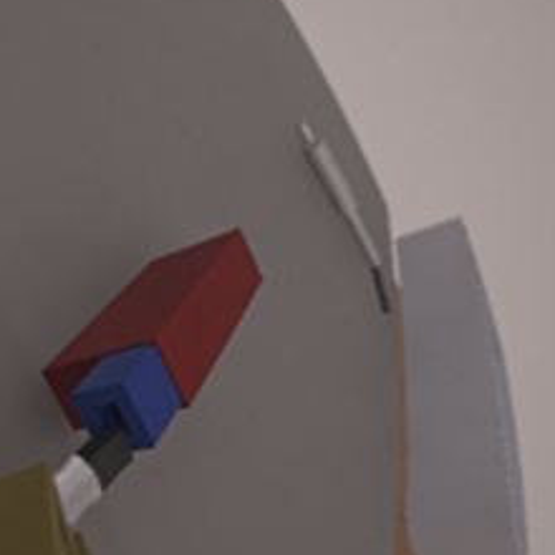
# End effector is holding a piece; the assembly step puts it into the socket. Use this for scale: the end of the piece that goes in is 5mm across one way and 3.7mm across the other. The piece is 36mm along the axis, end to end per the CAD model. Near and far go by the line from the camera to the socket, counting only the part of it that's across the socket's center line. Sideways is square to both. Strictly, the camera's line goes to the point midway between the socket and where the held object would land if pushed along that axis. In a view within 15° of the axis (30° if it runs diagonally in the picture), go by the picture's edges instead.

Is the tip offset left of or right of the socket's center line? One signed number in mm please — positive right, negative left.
2.4
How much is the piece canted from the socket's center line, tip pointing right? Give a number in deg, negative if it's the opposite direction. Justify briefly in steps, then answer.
Tip at (118, 442)
10 mm back along its center line: (73, 487)
If it were straight, that would be at (84, 488)
The difference has a component of 9.1 px left
At about 7.93 px/mm, that's 9.1 / 7.93 = 1.1 mm
Its back end leans asin(1.1 / 10) = 6° that way, so its tip points right
Answer: 6
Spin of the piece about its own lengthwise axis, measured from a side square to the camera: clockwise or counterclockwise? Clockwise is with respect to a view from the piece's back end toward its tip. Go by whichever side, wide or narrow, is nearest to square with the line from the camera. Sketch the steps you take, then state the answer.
Across its tip, its midline runs from (111, 427) to (124, 457)
Square to the camera, that would run from (105, 430) to (131, 455)
So it's rolled about 35° clockwise
Answer: clockwise
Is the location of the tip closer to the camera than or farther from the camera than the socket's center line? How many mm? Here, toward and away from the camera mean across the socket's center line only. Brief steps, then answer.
Tip at (118, 442), socket at (111, 421)
Gap along the axis ≈ 1.1 mm
Pushed straight in, it lands at (121, 438)
Its miss has a component of 7.5 px farther from the camera
Scale that way ≈ 5.27 px/mm
Offset = 7.5 / 5.27 = 1.4 mm
Answer: farther, 1.4 mm
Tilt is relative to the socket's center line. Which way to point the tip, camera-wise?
Away from the camera.
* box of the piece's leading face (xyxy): [101, 427, 134, 458]
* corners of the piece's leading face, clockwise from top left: (101, 427), (122, 428), (134, 458), (114, 456)
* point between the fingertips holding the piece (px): (24, 523)
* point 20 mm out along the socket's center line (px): (36, 517)
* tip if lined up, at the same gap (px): (108, 426)
